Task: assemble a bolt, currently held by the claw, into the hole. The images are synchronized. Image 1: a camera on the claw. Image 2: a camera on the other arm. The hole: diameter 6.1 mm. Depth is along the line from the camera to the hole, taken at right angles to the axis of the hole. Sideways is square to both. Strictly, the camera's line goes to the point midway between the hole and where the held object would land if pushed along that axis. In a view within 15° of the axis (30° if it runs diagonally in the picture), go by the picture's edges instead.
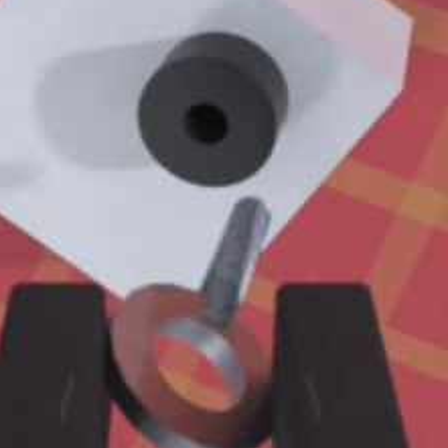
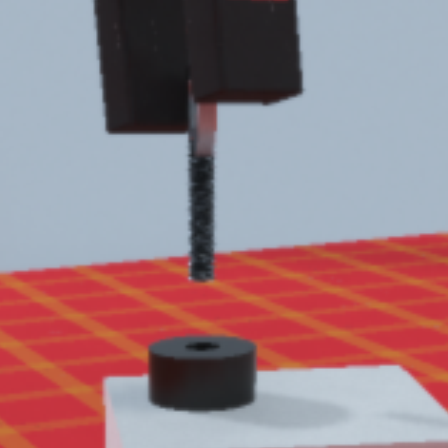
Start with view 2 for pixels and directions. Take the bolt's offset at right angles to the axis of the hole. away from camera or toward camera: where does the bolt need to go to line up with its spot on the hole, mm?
toward camera, 10.6 mm

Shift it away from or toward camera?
Toward

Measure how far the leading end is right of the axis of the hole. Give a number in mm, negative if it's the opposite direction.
-0.1
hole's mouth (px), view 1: [205, 124]
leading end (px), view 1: [252, 212]
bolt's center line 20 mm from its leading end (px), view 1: [215, 307]
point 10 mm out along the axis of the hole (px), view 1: [186, 158]
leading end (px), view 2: [201, 279]
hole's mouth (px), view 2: [202, 346]
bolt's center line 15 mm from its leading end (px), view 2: [201, 192]
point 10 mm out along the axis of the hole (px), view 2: [202, 288]
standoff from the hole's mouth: 9.6 mm
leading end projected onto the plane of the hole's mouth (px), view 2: [201, 333]
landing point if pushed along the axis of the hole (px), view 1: [266, 176]
